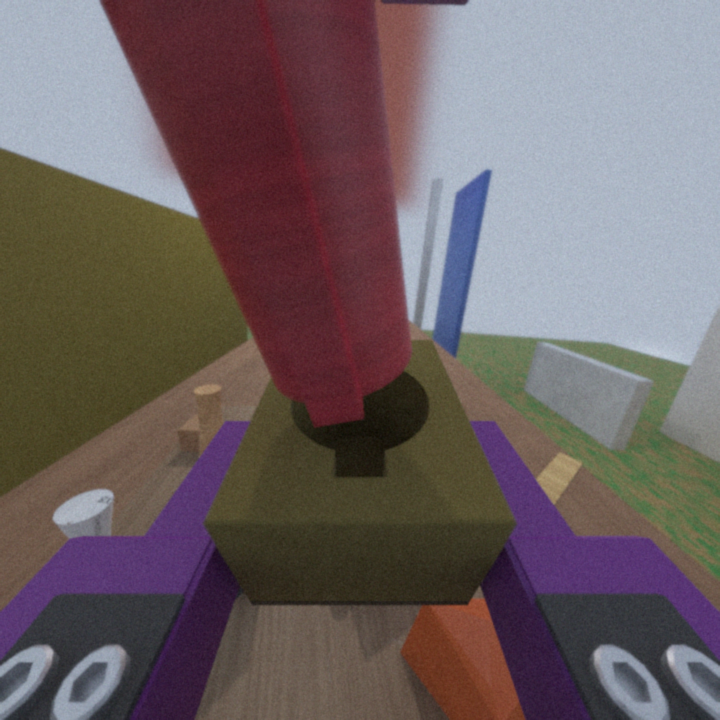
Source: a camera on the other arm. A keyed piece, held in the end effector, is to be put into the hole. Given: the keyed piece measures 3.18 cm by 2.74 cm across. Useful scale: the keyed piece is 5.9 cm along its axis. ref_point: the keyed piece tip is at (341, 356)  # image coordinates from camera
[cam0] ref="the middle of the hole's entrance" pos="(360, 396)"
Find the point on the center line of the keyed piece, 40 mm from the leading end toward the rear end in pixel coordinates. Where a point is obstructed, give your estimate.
(266, 78)

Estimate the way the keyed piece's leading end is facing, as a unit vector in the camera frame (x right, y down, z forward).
[0.19, 0.83, 0.53]

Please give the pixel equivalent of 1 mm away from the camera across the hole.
3.1

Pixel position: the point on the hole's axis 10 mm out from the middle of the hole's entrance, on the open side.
(360, 356)

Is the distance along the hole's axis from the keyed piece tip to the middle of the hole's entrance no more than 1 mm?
no

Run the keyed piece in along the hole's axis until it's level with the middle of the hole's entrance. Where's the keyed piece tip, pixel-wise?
(343, 392)

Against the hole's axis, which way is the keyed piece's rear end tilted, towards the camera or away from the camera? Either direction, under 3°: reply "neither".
neither

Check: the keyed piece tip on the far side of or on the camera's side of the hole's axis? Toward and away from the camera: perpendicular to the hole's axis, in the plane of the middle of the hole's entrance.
far side

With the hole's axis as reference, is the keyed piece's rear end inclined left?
yes

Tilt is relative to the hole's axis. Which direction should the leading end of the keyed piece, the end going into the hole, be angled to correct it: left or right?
left
